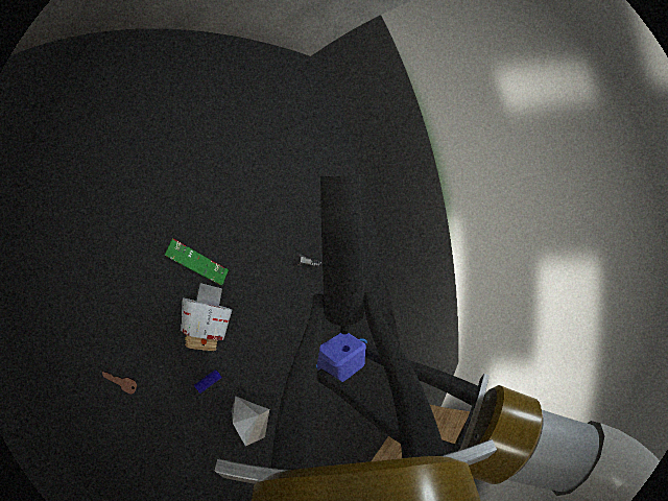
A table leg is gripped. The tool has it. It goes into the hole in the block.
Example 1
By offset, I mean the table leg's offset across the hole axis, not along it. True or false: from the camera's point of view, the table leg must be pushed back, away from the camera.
False
